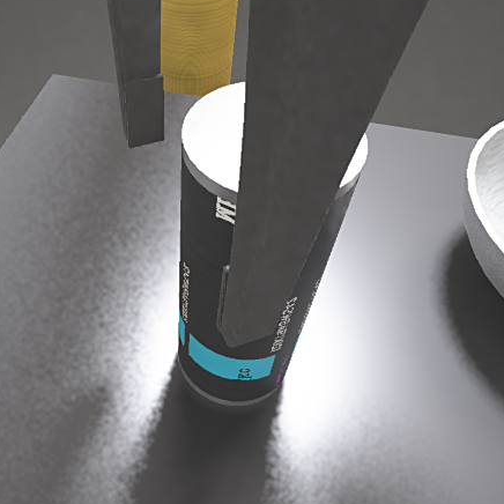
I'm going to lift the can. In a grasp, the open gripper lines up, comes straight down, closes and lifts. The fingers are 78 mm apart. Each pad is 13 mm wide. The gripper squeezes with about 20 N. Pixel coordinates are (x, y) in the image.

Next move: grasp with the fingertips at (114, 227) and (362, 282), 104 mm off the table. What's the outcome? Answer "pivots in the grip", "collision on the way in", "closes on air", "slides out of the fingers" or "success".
slides out of the fingers
